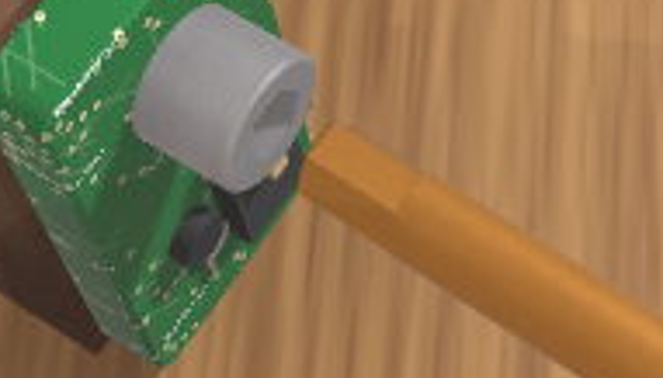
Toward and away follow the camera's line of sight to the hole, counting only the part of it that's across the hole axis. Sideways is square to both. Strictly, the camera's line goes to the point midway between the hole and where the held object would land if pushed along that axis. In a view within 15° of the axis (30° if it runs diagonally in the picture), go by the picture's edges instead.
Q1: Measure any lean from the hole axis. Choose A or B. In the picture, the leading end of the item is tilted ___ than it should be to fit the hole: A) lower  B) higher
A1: B
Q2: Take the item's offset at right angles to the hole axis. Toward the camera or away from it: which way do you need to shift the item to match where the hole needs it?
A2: Away
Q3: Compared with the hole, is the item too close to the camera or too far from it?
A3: Too close
